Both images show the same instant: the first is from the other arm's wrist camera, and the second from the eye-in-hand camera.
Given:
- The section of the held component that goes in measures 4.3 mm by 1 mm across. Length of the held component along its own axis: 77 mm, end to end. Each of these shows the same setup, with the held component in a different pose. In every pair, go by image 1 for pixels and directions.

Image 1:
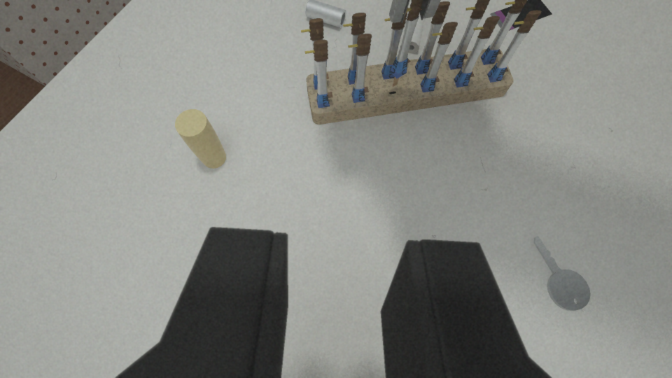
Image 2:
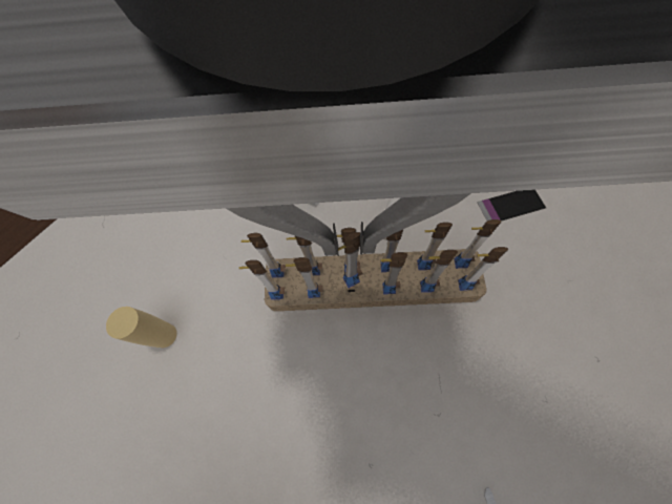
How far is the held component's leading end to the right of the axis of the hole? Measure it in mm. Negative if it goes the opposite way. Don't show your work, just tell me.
0
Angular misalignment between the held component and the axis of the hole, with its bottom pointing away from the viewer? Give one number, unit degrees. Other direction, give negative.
-1
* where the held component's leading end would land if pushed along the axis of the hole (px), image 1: (392, 92)
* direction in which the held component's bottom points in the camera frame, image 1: [-0.02, 0.37, 0.93]
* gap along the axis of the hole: 9 mm

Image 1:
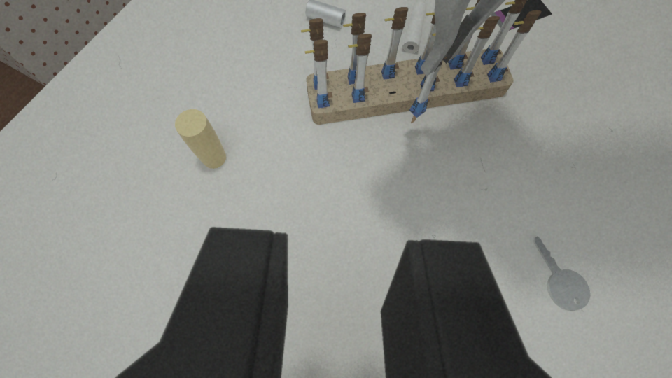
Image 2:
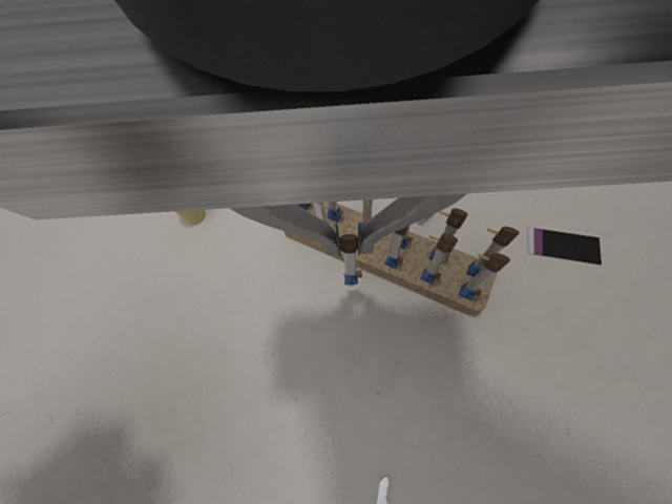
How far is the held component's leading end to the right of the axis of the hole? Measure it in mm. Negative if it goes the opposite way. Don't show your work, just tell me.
20
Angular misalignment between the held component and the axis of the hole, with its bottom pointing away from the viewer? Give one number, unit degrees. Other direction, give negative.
0
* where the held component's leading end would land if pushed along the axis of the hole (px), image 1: (412, 123)
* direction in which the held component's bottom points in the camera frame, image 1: [-0.02, 0.36, 0.93]
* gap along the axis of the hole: 2 mm

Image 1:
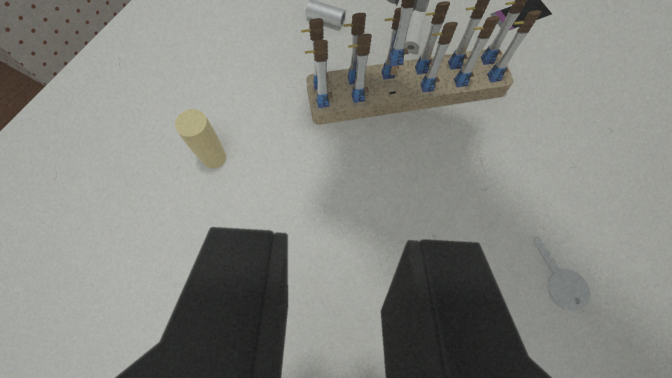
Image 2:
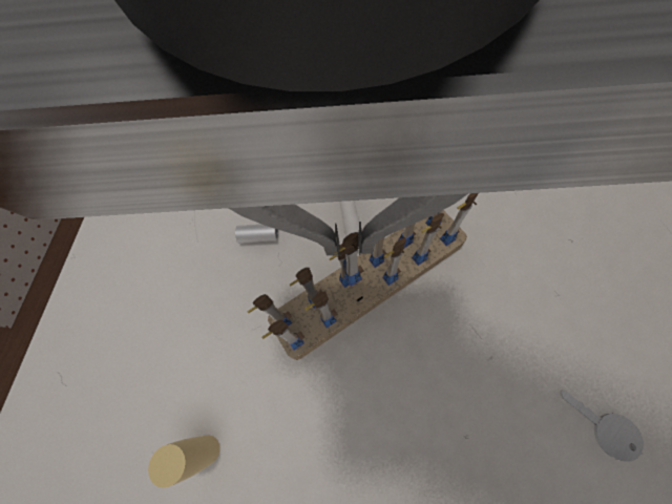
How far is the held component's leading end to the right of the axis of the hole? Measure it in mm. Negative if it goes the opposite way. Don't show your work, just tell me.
-3
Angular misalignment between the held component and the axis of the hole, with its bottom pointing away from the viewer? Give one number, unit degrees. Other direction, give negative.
0
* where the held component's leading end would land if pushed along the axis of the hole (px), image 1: (391, 83)
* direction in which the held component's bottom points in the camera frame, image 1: [0.00, 0.35, 0.94]
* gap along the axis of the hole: 11 mm

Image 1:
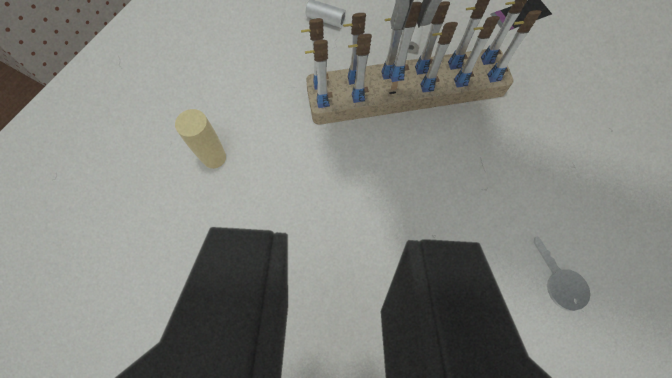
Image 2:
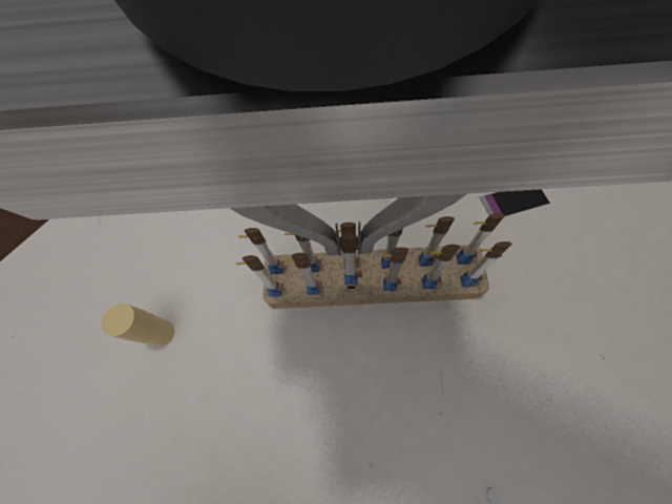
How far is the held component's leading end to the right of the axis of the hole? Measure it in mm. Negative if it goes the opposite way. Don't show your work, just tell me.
0
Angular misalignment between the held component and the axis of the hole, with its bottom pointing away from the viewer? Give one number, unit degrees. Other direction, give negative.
0
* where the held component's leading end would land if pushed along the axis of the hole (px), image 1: (392, 92)
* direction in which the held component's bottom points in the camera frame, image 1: [-0.01, 0.36, 0.93]
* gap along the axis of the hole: 5 mm

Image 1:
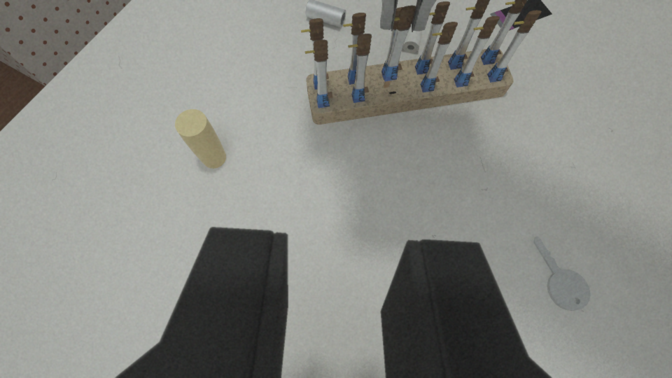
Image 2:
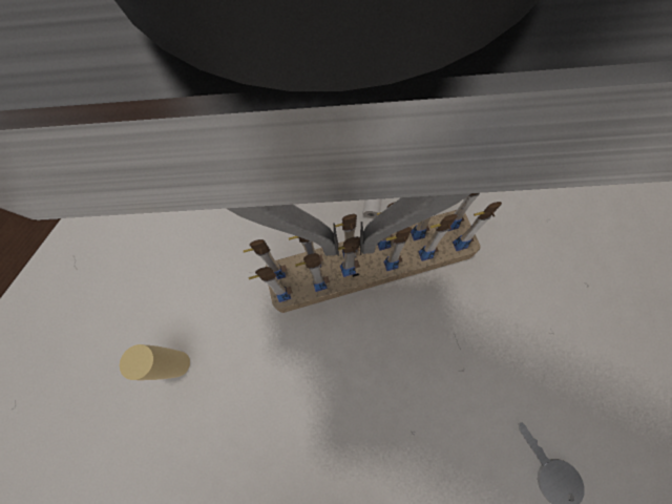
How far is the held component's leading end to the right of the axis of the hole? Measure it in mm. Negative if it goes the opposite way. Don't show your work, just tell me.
-6
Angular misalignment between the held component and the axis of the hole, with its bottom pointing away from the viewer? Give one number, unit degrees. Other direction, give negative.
4
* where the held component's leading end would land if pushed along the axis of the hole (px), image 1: (384, 94)
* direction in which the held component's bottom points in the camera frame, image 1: [-0.03, 0.29, 0.96]
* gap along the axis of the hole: 9 mm
